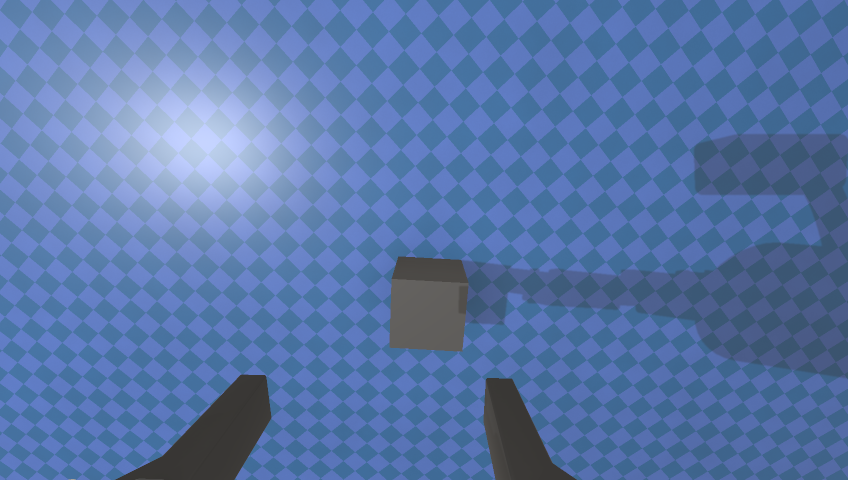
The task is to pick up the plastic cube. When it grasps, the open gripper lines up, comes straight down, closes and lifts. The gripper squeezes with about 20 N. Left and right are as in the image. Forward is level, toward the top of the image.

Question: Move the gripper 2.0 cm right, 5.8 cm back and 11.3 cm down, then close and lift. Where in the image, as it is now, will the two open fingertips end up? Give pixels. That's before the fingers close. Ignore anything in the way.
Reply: [383, 354] and [482, 355]

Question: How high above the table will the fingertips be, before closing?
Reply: 2.8 cm

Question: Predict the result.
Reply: The fingers miss it, and close on air.
